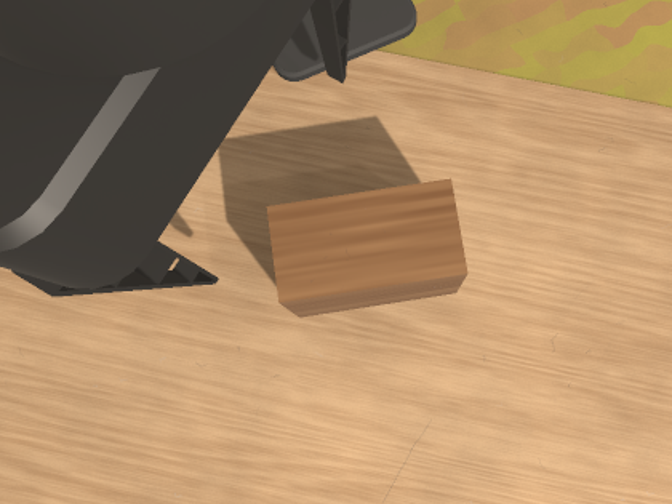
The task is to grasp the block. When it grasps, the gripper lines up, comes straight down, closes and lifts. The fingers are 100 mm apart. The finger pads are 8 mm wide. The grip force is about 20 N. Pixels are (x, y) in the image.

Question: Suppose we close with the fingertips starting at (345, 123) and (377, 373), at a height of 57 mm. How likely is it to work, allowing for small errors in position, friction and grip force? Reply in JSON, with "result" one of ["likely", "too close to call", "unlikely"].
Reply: {"result": "too close to call"}
